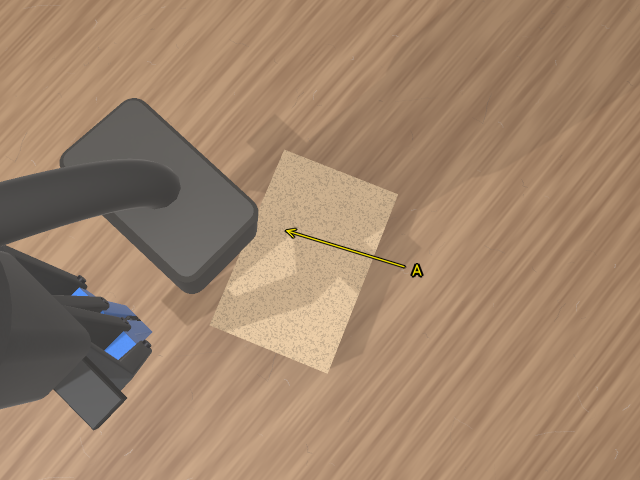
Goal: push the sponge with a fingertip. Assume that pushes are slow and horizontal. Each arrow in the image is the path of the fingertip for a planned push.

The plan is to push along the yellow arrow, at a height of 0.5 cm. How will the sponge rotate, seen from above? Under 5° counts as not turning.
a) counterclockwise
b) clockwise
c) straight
a

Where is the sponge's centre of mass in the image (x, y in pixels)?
[305, 261]
